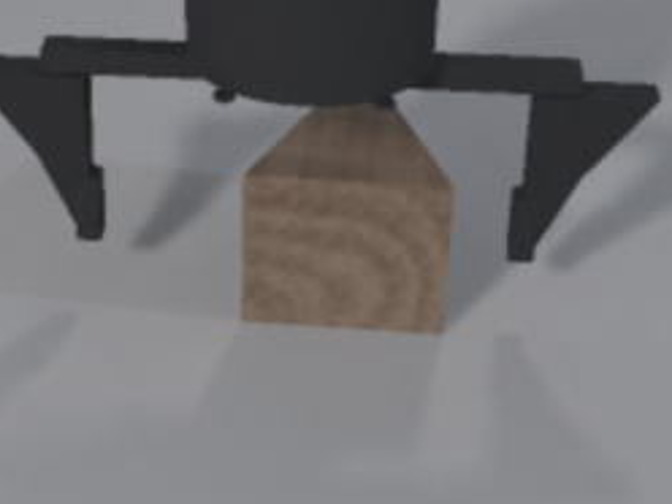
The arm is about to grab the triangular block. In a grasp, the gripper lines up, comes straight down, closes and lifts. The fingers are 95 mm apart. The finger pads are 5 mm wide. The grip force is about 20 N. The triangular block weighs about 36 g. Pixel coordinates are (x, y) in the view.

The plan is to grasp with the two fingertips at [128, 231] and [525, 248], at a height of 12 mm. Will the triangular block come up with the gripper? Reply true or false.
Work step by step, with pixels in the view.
Way in: clear.
The fingers overlap it by 27 mm from their tips.
Width at the pads: 34 mm
Once gripped, the pads press on it about 20° from head-on.
Weight: about 36 g
Center of mass: [350, 209], 2 mm horizontally from the middle of where it's gripped
The pads can hold that.
Answer: true
